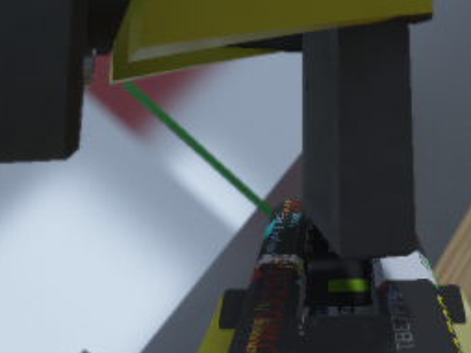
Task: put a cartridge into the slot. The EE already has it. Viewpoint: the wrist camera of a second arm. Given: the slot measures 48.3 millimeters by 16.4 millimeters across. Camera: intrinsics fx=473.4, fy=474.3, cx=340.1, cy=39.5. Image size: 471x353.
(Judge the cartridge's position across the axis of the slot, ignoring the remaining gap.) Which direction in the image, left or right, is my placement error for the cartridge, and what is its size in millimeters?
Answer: Right, 2.8 mm
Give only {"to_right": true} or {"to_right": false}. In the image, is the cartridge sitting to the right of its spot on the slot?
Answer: {"to_right": true}
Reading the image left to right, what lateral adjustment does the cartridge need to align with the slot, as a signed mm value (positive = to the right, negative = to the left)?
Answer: -2.8 mm
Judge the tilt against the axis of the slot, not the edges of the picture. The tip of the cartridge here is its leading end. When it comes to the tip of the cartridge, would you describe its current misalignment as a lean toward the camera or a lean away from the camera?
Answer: Toward
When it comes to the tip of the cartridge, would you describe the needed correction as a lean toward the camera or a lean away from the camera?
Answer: Away
